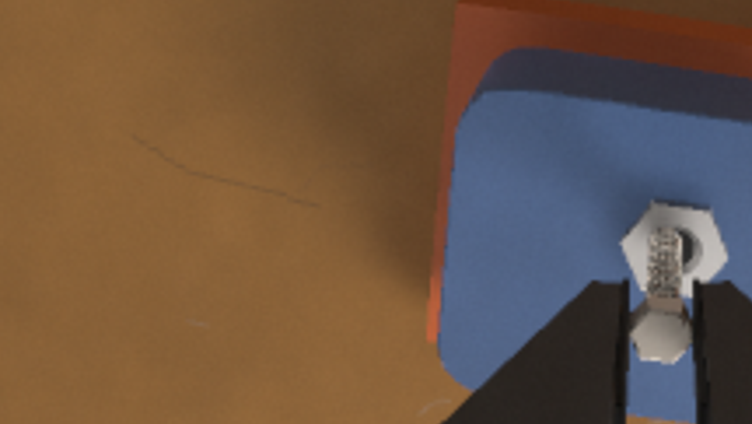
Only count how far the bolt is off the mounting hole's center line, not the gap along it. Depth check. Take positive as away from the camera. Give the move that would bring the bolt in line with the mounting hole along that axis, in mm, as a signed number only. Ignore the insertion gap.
+2.2

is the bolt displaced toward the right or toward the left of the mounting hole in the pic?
toward the left

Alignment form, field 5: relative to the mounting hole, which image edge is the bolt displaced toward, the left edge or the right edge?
Left edge
